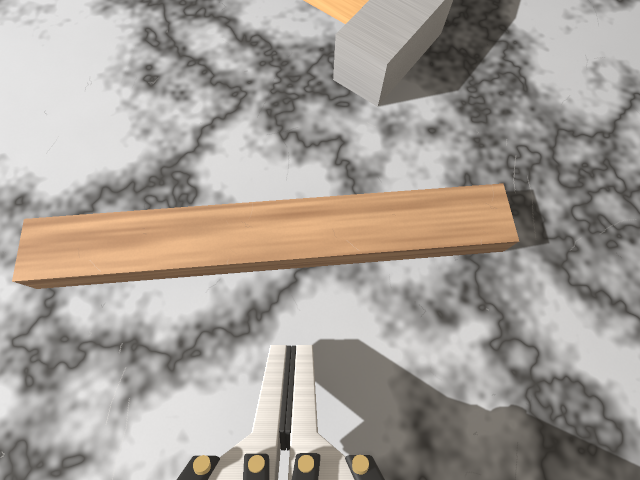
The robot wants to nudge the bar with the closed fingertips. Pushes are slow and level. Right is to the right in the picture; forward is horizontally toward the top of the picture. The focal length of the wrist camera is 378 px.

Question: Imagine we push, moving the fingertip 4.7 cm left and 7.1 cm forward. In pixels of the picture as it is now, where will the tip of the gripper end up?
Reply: (192, 191)

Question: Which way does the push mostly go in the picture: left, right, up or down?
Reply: up

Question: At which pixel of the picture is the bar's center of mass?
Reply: (271, 235)

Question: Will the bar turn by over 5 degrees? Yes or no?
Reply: Yes

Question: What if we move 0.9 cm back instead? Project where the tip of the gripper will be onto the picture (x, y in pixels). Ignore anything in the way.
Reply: (291, 378)
